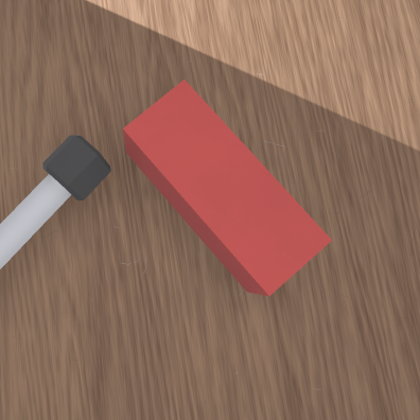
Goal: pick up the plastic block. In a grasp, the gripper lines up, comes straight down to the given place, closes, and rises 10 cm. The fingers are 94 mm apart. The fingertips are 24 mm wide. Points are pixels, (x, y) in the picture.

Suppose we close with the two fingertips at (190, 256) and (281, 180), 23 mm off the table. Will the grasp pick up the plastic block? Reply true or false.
true
